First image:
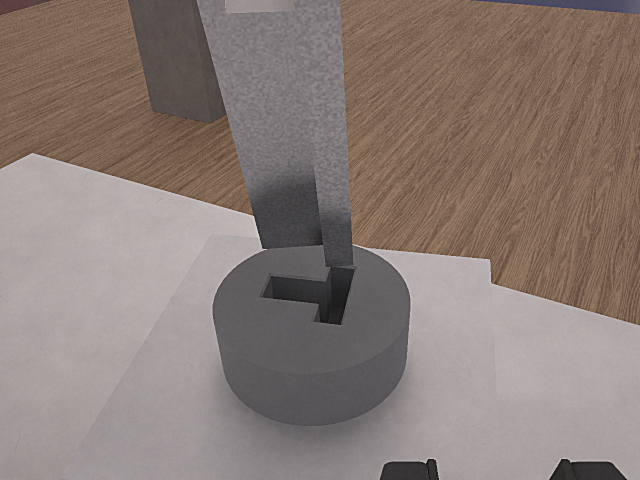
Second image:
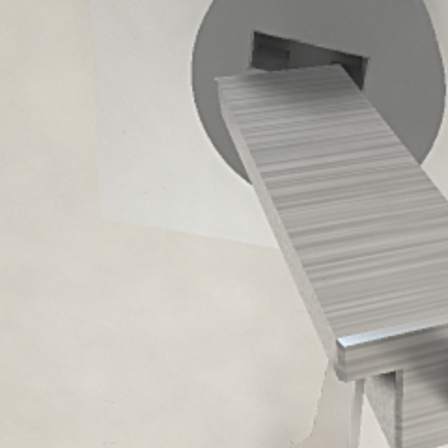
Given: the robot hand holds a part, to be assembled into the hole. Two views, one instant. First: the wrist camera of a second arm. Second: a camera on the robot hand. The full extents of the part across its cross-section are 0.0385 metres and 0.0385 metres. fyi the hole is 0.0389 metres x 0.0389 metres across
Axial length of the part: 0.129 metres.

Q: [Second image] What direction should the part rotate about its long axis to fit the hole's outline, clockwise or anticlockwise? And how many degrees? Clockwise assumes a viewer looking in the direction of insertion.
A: Clockwise, 13°
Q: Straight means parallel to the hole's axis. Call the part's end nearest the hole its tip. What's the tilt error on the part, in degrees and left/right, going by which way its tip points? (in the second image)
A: 18° left
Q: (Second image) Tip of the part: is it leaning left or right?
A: Left.
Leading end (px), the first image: (306, 233)
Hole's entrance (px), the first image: (306, 289)
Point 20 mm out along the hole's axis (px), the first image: (304, 254)
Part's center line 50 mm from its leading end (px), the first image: (294, 152)
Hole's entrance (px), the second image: (304, 102)
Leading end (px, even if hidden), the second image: (284, 129)
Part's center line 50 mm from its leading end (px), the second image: (326, 205)
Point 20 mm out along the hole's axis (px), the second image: (301, 124)
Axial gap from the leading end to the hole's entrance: 28.0 mm
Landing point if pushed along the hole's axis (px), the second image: (290, 97)
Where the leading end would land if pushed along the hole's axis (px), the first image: (309, 282)
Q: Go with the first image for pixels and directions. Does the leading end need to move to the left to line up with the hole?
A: Yes
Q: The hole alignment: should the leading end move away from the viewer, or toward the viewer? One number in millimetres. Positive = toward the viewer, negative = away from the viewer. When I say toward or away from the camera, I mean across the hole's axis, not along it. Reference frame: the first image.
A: +4.7
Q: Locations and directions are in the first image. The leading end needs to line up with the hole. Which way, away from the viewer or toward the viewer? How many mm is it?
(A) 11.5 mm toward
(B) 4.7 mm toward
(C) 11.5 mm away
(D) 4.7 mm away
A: B
